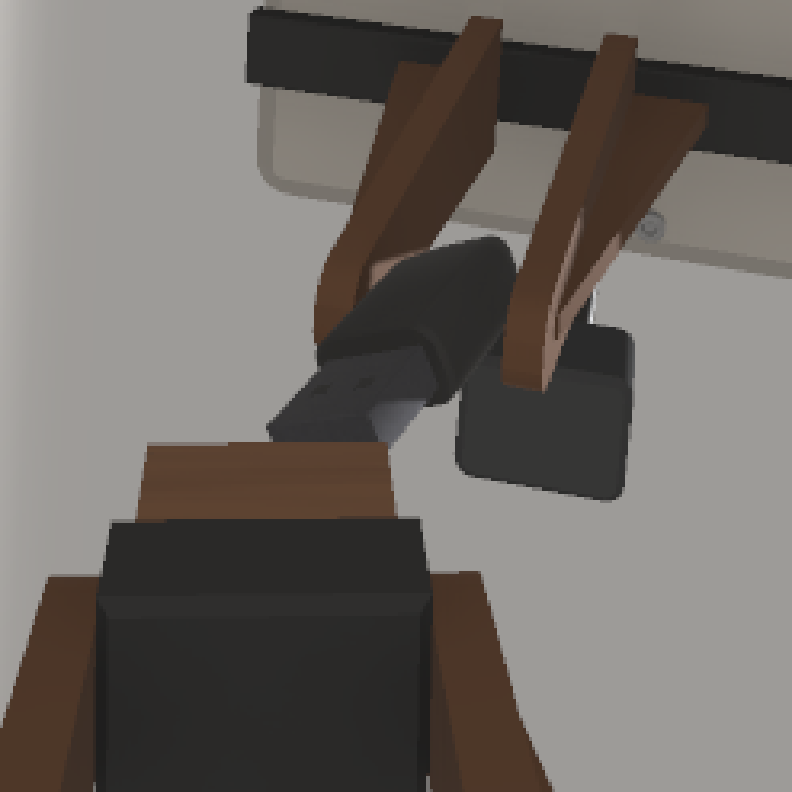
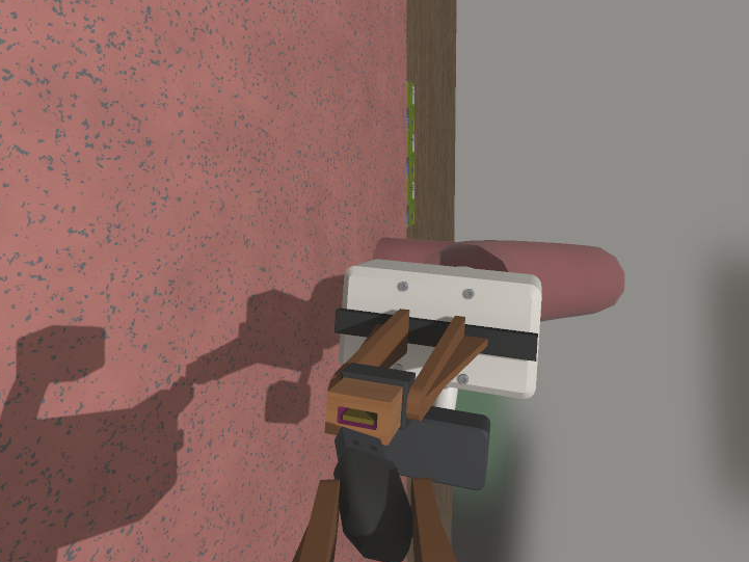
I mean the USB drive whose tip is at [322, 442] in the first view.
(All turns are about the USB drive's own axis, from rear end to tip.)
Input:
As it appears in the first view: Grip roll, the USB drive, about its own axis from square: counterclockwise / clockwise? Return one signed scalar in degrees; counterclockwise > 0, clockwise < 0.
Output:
27.0

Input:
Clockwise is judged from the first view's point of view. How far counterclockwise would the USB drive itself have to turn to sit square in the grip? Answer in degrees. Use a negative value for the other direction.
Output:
-27.0
